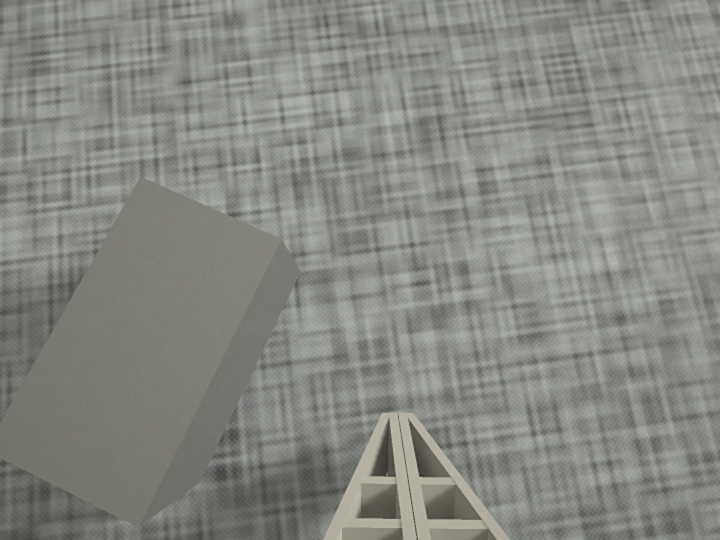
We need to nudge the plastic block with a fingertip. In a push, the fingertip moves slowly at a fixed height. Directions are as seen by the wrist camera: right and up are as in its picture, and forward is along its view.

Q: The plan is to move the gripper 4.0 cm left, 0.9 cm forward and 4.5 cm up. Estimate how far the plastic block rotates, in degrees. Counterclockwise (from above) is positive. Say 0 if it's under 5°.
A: 27

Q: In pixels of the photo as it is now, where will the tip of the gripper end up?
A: [241, 253]
